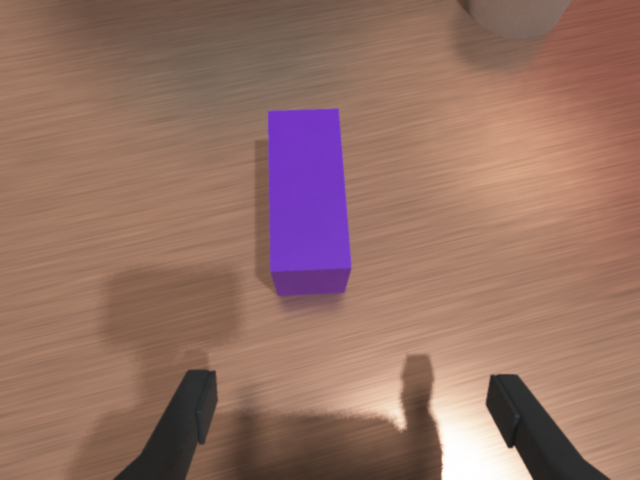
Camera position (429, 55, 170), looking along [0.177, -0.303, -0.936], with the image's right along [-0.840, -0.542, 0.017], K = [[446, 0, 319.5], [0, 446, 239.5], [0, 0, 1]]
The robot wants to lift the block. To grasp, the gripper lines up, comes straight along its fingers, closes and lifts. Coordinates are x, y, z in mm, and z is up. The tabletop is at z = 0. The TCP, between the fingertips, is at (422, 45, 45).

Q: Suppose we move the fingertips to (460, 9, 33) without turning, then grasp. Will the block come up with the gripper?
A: Yes.
